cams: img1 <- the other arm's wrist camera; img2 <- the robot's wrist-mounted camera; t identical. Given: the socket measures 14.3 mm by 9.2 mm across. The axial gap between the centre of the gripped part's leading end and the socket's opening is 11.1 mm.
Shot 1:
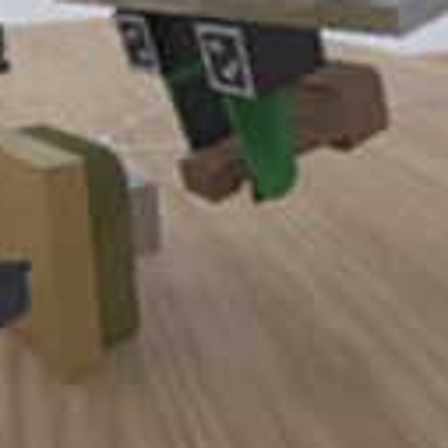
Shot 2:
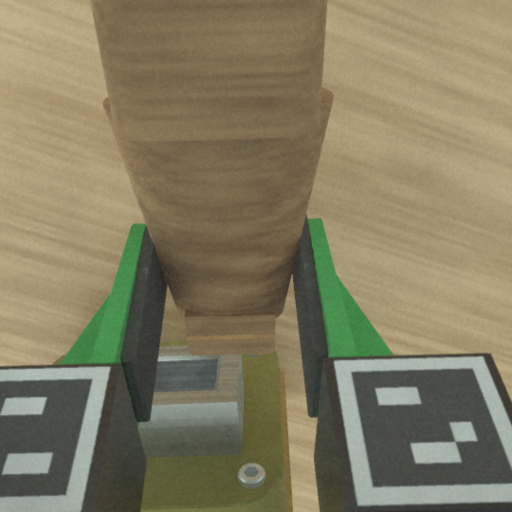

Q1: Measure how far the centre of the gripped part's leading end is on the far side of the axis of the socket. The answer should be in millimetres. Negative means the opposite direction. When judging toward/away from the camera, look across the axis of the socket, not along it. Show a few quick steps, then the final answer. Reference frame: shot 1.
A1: Shot 1: tip at (195, 183), socket at (134, 205)
Shot 2: tip at (232, 335), socket at (176, 372)
Let g be the gap along the axis, d the offset away from shot 1's camera, and s the offset downward in shot 1
s ≈ -1.3 mm
In shot 1 it looks 15.7 mm out along the axis: 0.88 g - 0.47 d = 15.7
In shot 2 it looks 9.7 mm across the axis (right is positive): -0.83 d + 0.56 s = 9.7
Solving: g = 11.1 mm, d = -12.6 mm
Answer: -12.6
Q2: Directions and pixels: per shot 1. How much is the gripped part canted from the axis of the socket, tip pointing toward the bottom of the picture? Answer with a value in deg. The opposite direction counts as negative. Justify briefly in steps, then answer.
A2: Tip at (195, 183)
50 mm back along its center line: (342, 100)
If it were straight, that would be at (340, 144)
The difference has a component of 40.6 px toward the top of the picture
At about 3.65 px/mm, that's 40.6 / 3.65 = 11.1 mm
Its back end leans asin(11.1 / 50) = 13° that way, so its tip points toward the bottom of the picture
Answer: 13
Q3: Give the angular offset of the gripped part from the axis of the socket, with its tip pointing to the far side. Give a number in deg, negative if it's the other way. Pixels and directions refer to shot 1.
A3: 8
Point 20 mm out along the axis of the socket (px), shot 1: (199, 187)
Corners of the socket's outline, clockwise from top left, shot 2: (141, 359), (217, 355), (214, 387), (132, 390)
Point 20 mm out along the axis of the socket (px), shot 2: (161, 273)
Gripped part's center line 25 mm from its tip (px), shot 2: (224, 209)
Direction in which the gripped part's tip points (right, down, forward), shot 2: [0.02, 0.75, 0.66]
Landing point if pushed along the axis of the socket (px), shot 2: (237, 390)
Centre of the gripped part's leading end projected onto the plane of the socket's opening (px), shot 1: (157, 193)
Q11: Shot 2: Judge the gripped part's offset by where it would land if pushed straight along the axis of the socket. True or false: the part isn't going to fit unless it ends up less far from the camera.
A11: False
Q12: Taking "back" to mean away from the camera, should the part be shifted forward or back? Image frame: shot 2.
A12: back
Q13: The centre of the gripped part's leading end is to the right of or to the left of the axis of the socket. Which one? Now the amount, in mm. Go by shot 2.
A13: 10.1 mm right
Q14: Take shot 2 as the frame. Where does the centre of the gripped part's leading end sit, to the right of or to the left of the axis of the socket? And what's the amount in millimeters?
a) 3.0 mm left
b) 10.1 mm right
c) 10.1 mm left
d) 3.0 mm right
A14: b
